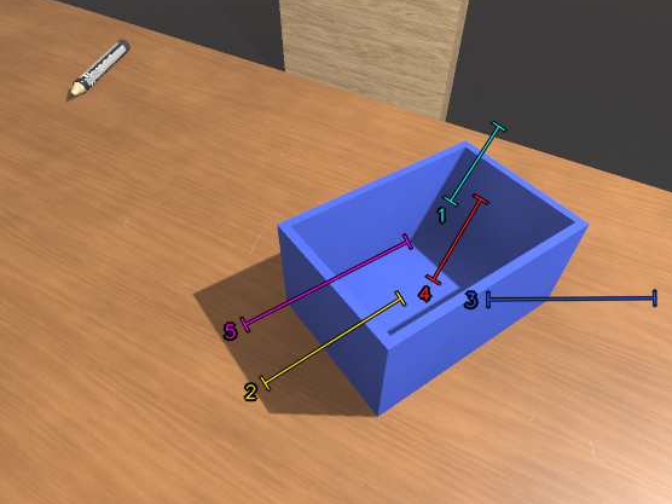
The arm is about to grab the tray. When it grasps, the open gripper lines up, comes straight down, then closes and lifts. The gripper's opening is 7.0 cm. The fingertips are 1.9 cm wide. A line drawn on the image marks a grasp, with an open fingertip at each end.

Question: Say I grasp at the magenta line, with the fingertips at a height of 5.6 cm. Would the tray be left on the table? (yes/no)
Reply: yes
